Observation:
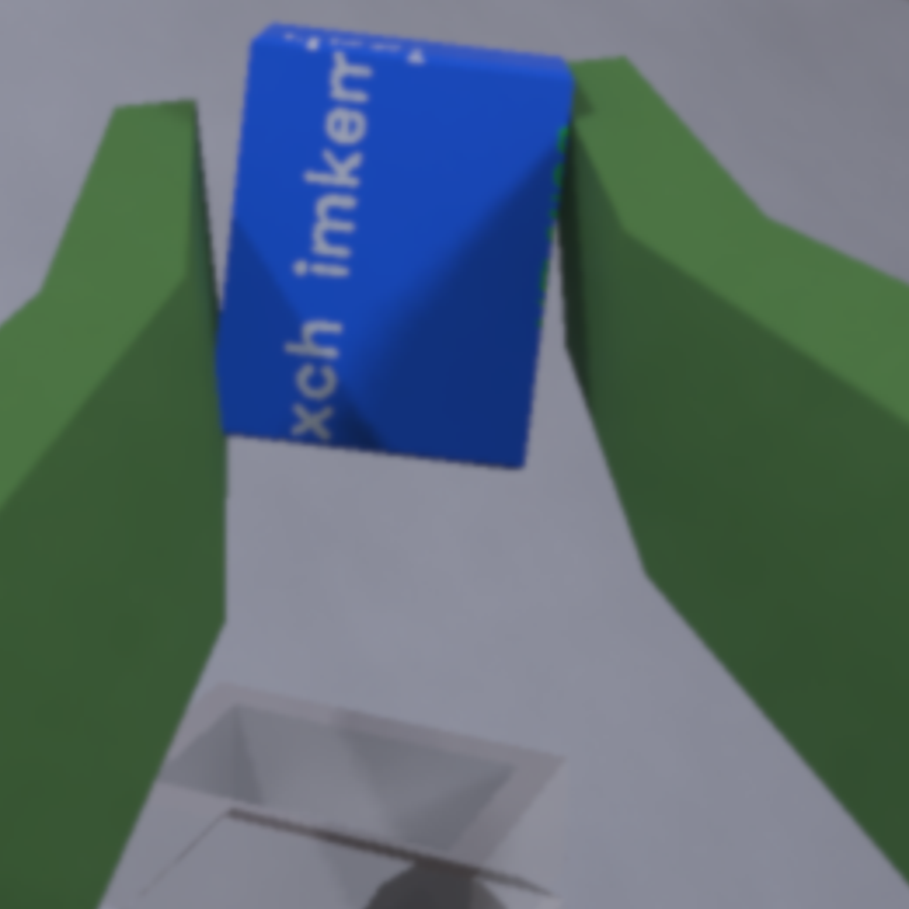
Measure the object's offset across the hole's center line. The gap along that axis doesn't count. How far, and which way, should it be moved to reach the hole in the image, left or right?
1.7 mm left

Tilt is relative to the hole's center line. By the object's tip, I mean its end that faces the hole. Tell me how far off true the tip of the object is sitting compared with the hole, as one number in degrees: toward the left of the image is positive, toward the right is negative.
5.8°

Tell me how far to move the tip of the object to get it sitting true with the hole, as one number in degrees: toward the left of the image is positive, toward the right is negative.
-5.8°

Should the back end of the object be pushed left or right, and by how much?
Left, 5.8°

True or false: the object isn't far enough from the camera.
False

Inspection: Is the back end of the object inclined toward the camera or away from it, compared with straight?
The back end is inclined 5.1° away from the camera.

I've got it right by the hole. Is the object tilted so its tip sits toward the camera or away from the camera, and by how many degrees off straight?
Tip toward the camera, 5.1°

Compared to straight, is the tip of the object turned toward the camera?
Yes
